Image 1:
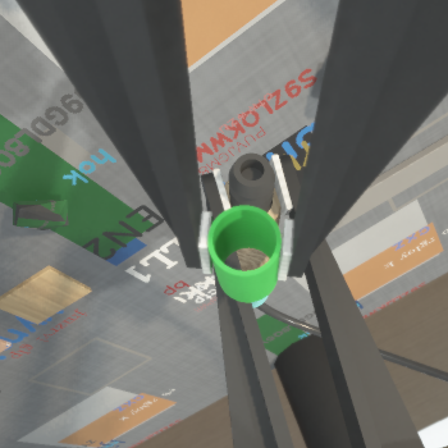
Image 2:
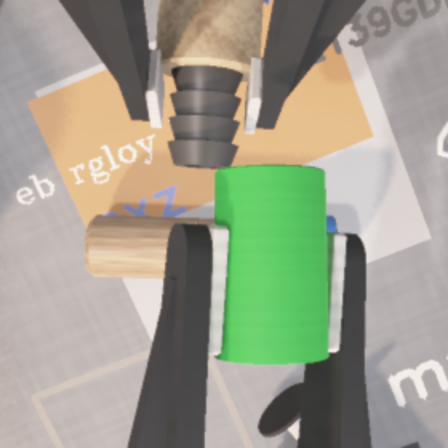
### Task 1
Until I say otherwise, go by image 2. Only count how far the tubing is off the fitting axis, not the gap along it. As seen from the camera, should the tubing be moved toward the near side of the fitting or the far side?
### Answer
far

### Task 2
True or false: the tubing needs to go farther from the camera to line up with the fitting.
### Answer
True

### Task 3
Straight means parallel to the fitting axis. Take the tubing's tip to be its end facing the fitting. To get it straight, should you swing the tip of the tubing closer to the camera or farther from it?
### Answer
closer

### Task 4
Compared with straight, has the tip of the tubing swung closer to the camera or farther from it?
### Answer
farther

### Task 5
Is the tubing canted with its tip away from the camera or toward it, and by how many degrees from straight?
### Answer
Tip away from the camera, 3°

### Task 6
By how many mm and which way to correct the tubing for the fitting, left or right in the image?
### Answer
11.8 mm left

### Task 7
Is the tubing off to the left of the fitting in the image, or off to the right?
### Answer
It's off to the right.

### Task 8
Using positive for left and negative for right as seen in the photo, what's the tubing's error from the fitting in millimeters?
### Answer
-11.8 mm

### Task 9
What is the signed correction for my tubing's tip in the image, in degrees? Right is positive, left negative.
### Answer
3°
